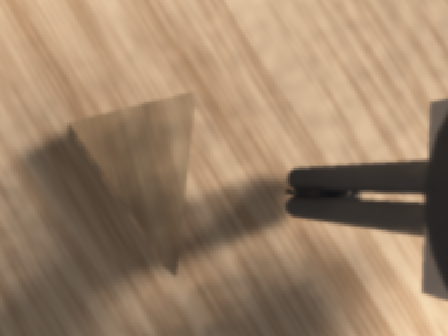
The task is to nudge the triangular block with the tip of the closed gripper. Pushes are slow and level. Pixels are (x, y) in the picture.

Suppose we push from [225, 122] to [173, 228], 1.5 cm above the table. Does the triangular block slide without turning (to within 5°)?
No.
